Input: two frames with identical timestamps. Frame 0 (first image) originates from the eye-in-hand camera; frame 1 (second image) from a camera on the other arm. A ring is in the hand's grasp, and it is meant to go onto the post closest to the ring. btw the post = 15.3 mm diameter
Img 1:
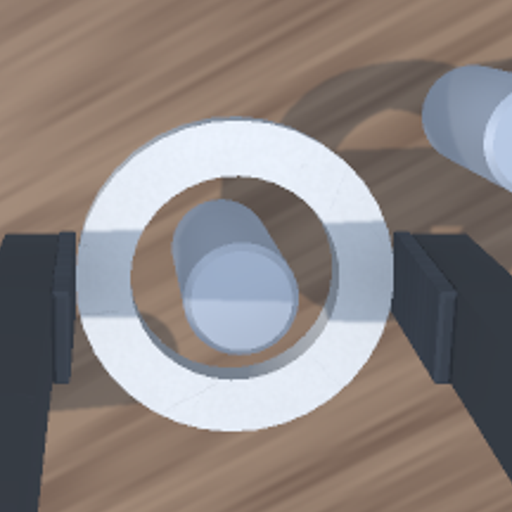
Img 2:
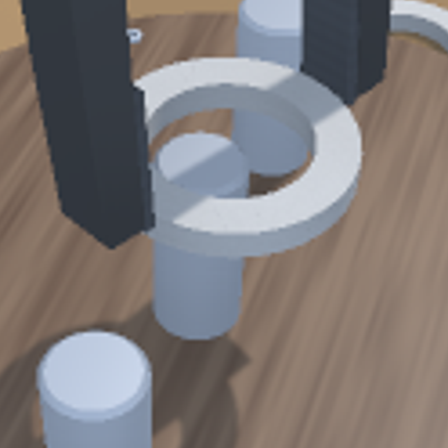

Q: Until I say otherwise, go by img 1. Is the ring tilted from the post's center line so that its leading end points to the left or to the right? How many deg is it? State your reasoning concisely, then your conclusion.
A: Leading end at [230, 270]
10 mm back along its center line: [238, 288]
If it were straight, that would be at [238, 288]
The difference has a component of 0.2 px to the right
At about 8.17 px/mm, that's 0.2 / 8.17 = 0.0 mm
Its back end leans asin(0.0 / 10) = 0° that way
So: 0°
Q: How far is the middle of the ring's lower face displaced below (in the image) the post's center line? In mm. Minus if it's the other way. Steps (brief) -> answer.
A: Leading end at [230, 270], post at [241, 301]
Gap along the axis ≈ 1.5 mm
Pushed straight on, it lands at [229, 267]
Its miss has a component of 33.6 px toward the top of the picture
Scale that way ≈ 7.4 px/mm
Offset = 33.6 / 7.4 = 4.5 mm
So: -4.5
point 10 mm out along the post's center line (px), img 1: [249, 320]
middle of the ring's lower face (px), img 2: [229, 163]
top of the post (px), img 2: [201, 160]
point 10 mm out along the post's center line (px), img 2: [202, 112]
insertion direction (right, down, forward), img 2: [-0.04, 0.70, 0.71]
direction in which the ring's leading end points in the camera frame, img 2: [-0.04, 0.70, 0.72]
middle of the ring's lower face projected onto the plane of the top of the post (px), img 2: [228, 170]
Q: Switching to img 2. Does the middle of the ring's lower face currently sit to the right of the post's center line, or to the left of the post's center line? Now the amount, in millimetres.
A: right, 4.3 mm
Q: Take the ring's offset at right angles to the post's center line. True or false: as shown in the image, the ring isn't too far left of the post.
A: True
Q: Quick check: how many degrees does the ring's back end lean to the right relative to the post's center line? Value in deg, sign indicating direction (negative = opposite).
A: 0
